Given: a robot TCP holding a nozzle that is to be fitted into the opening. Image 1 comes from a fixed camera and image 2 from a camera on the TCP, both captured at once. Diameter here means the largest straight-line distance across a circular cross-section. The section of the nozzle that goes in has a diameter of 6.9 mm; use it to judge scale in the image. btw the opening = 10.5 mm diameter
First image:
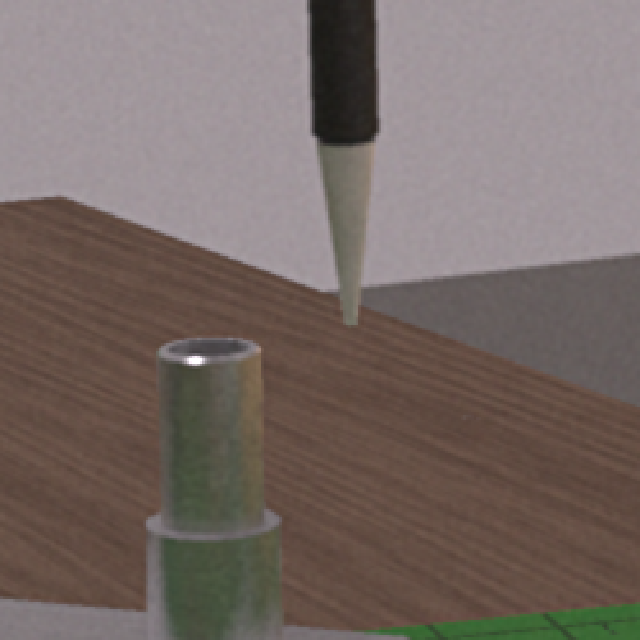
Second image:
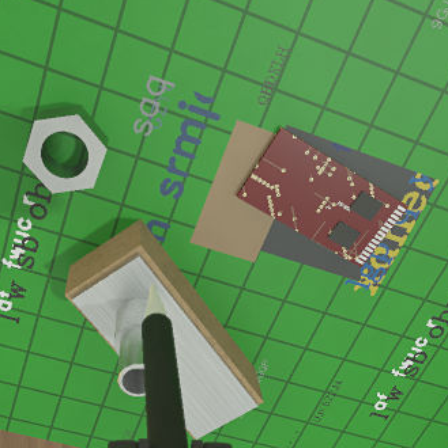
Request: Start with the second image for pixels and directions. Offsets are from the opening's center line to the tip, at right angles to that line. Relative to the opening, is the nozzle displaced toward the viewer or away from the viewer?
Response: Toward the viewer
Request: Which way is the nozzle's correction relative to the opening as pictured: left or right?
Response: Left
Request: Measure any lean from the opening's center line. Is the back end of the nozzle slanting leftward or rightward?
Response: It slants rightward.
